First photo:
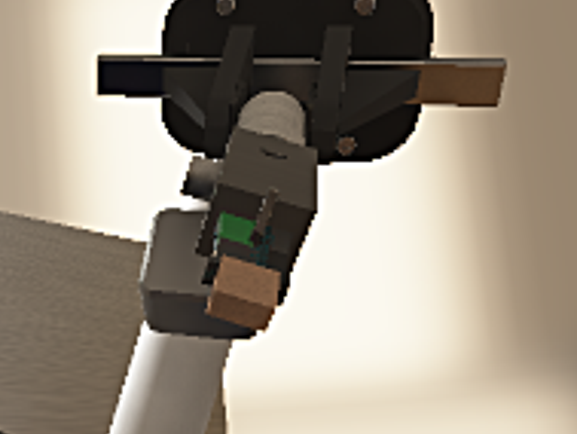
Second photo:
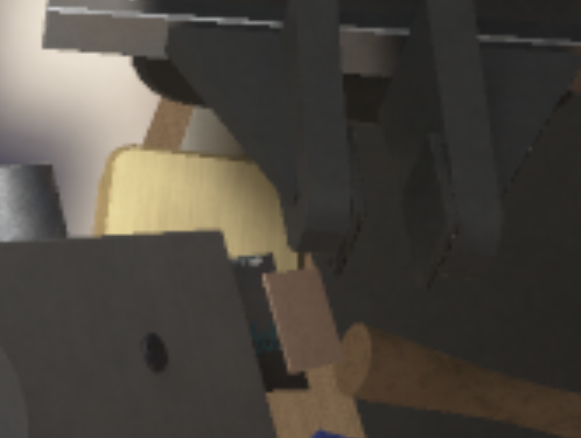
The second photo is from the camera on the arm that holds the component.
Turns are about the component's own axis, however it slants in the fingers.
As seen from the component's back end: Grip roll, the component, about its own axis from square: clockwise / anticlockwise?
Anticlockwise

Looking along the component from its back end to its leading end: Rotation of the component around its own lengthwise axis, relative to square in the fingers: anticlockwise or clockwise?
Anticlockwise

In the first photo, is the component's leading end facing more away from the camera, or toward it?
Toward

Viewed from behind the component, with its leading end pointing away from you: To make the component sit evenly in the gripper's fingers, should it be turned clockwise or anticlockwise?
Clockwise
